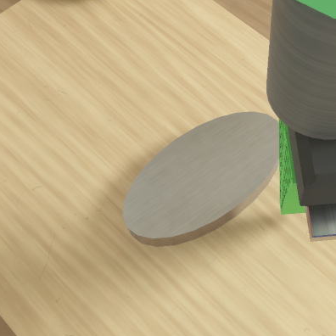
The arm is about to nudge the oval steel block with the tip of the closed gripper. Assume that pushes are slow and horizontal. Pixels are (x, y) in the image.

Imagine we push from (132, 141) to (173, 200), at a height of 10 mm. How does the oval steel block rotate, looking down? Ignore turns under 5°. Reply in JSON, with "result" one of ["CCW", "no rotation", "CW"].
{"result": "CCW"}

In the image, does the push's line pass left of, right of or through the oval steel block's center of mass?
Left of it

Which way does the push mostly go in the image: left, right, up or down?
down
